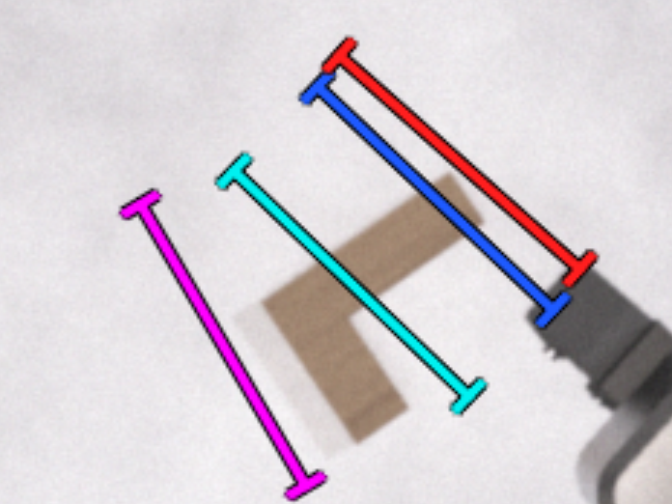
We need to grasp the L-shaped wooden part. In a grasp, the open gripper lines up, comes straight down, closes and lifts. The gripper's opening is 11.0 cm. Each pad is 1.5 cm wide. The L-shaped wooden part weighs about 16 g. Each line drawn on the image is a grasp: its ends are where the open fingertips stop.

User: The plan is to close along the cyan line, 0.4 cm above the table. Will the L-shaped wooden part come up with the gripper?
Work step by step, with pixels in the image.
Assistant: Open fingertips: [234, 171] and [468, 396]
Way in: clear.
The fingers overlap it by 0.7 cm from their tips.
Width at the pads: 2.4 cm
Once gripped, the pads press on it head-on.
Weight: about 16 g
Center of mass: [366, 299], 0.9 cm horizontally from the middle of where it's gripped
The pads can hold that.
Answer: Yes.
